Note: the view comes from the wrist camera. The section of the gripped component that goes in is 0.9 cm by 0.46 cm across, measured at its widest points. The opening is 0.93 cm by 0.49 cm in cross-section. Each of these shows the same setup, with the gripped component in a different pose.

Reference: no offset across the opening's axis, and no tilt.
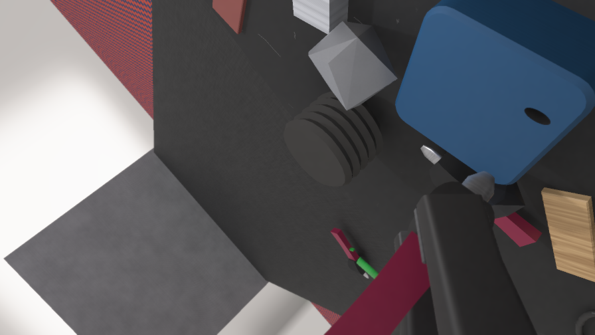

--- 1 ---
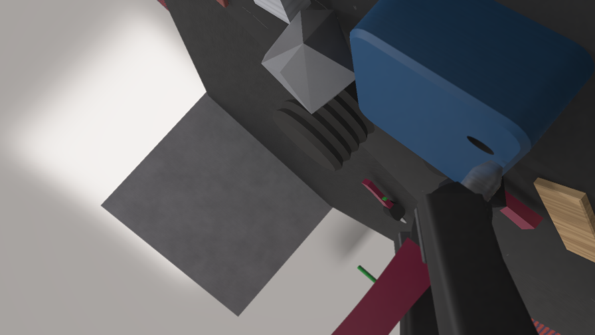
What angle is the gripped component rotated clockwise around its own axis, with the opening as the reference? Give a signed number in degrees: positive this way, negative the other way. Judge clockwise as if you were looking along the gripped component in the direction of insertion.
0
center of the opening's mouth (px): (480, 145)
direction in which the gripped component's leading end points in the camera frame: [0.63, -0.77, 0.03]

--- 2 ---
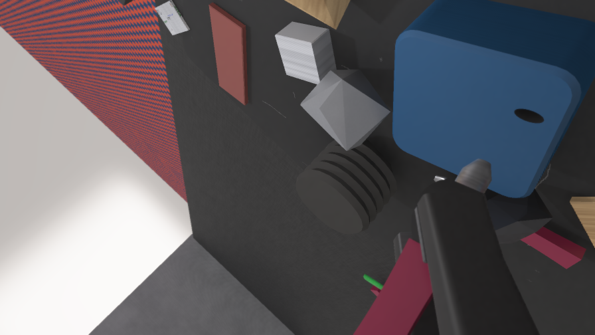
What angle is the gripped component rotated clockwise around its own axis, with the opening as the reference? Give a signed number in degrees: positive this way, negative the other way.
-1
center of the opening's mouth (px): (528, 115)
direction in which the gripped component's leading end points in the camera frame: [0.57, -0.79, 0.23]

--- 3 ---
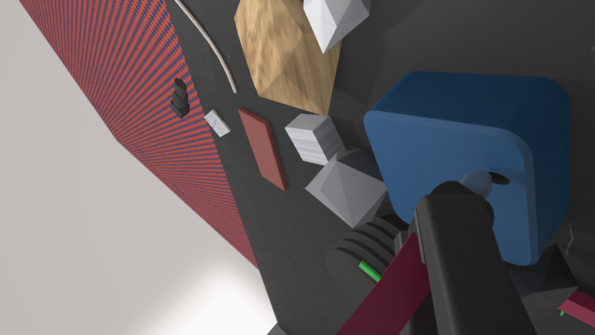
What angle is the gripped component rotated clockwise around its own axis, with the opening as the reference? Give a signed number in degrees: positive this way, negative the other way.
32
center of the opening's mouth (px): (494, 178)
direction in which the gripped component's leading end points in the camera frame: [0.66, -0.65, 0.38]

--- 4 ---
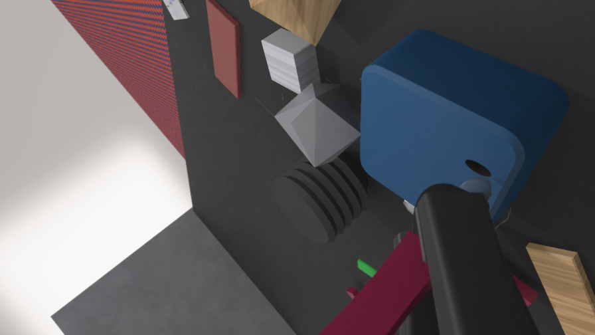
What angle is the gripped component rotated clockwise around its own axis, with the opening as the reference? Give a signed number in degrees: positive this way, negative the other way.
-8
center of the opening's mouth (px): (477, 168)
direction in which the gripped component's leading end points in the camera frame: [0.69, -0.56, 0.45]

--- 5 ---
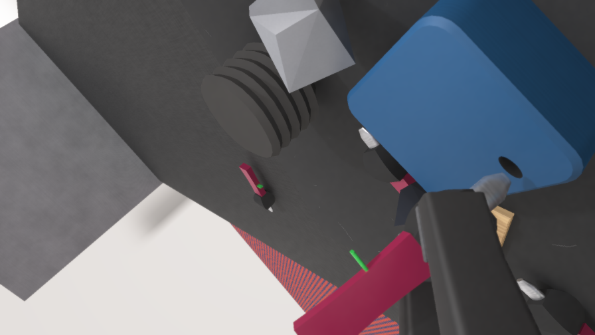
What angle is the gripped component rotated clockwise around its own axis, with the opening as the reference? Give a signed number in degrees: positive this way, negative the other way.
-1
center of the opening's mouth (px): (510, 167)
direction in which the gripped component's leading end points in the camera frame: [0.78, -0.62, 0.07]

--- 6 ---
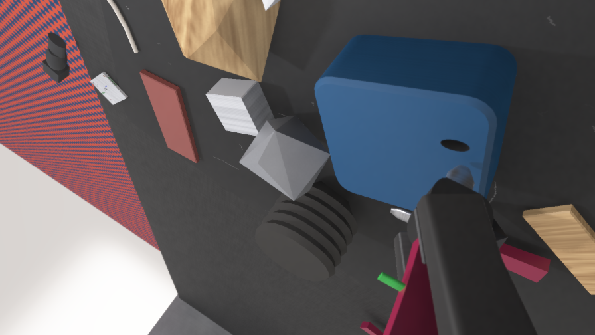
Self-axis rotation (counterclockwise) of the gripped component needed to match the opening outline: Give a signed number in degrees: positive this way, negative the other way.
23
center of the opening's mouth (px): (454, 145)
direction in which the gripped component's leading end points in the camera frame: [0.46, -0.68, 0.57]

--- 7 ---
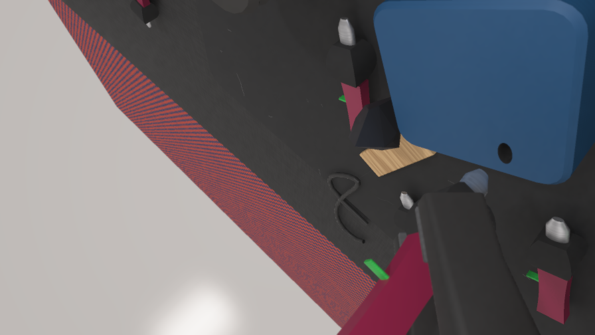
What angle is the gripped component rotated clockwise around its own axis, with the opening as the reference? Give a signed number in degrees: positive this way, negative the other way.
-42
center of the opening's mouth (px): (504, 153)
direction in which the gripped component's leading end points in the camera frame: [0.65, -0.64, 0.42]
